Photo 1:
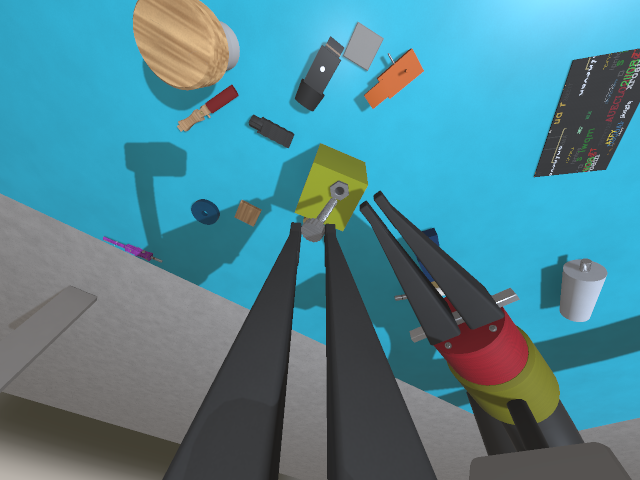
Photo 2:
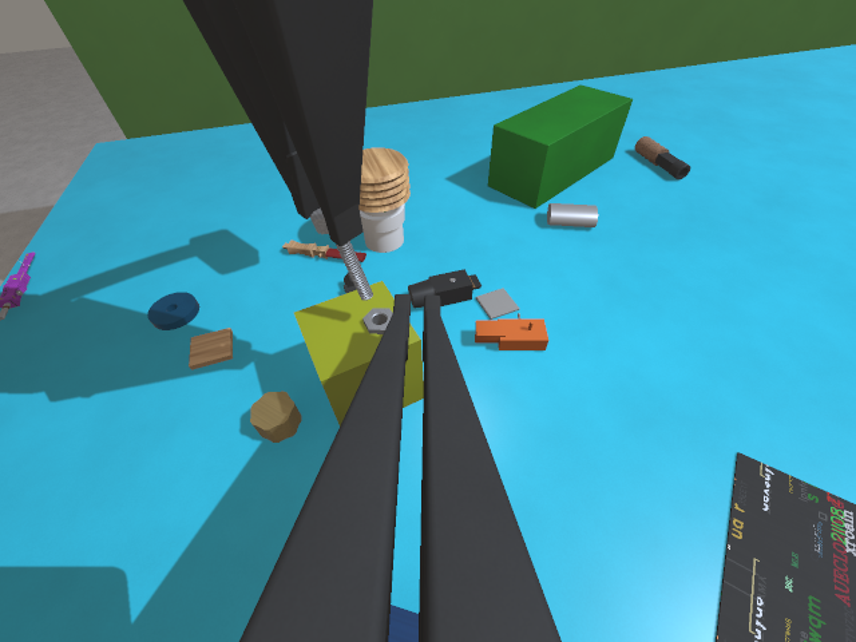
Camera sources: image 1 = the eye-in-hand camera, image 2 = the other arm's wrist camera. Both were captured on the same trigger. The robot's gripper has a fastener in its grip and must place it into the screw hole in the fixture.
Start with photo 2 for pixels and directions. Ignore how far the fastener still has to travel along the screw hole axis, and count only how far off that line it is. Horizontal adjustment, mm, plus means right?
3.5 mm
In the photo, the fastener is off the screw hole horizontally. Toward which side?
The left side
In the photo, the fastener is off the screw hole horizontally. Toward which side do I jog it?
The right side
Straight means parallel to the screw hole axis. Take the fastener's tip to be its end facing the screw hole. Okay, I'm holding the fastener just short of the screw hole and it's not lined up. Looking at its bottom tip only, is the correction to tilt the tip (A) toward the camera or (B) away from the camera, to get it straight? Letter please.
B
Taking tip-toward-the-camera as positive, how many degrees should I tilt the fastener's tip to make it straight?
-12 degrees
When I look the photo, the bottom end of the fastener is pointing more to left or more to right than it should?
right
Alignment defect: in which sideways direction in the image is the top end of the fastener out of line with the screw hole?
Left
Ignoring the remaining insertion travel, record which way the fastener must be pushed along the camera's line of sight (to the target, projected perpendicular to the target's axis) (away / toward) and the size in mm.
Toward, 2.0 mm
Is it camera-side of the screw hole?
No.
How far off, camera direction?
2.0 mm too far from the camera.
